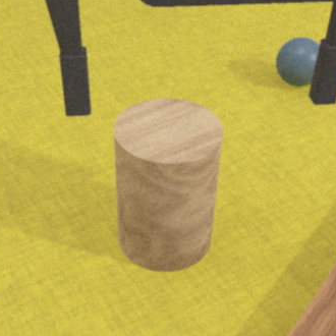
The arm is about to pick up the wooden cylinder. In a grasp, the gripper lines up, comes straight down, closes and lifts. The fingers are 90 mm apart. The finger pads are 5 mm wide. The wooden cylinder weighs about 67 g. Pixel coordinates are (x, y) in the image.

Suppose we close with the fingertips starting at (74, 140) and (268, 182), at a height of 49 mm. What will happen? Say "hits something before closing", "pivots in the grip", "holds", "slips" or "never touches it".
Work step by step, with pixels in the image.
Way in: clear.
The fingers overlap it by 17 mm from their tips.
Width at the pads: 46 mm
Once gripped, the pads press on it head-on.
Weight: about 67 g
Center of mass: (166, 186), 1 mm horizontally from the middle of where it's gripped
The pads can hold that.
Answer: holds
